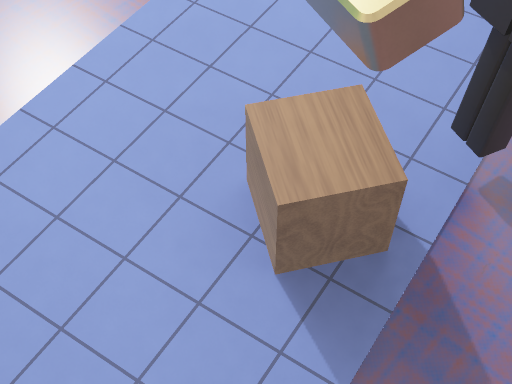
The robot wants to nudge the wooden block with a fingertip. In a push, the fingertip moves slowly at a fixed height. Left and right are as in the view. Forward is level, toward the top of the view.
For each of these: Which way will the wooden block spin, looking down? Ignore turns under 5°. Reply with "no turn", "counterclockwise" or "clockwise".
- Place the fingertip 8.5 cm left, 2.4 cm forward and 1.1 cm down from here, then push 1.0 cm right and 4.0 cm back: no turn
